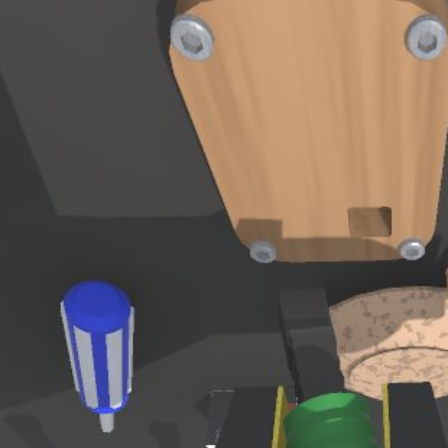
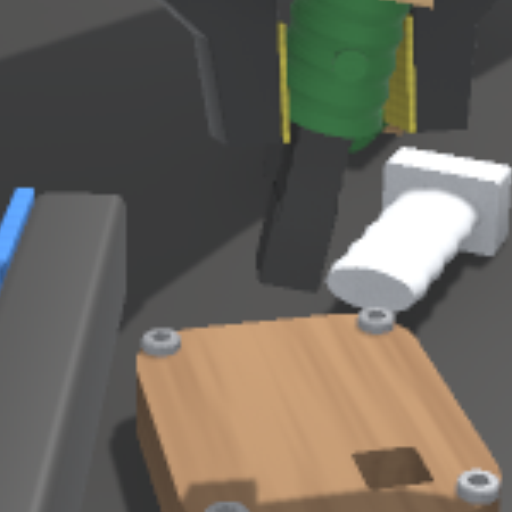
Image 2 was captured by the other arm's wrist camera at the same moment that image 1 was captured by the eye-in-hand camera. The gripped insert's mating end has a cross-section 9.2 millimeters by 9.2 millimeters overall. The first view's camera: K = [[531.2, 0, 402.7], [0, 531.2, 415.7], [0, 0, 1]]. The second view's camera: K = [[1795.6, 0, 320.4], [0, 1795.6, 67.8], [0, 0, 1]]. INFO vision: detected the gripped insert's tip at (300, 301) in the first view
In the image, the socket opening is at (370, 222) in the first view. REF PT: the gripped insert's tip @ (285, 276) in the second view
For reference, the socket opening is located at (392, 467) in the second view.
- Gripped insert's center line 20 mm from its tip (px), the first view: (318, 387)
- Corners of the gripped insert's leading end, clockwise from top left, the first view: (278, 290), (322, 286), (319, 312), (278, 316)
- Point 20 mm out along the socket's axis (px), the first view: (372, 291)
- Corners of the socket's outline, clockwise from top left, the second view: (350, 453), (414, 445), (435, 482), (369, 490)
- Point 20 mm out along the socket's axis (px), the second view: (397, 352)
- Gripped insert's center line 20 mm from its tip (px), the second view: (314, 154)
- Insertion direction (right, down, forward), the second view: [-0.03, 0.94, 0.34]
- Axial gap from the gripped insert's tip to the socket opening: 29.1 mm
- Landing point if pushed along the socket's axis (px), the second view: (281, 443)
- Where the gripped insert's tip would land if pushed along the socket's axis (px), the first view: (302, 192)
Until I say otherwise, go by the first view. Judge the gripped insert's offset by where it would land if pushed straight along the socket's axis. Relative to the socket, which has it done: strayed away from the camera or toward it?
toward
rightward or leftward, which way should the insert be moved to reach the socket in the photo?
rightward
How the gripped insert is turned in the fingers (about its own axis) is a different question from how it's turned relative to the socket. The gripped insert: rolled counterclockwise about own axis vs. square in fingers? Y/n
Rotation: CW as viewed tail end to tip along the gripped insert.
No
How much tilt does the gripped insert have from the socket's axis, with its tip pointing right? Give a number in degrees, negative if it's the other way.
-11.6
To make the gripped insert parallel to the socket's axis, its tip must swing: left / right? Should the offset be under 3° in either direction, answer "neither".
Right
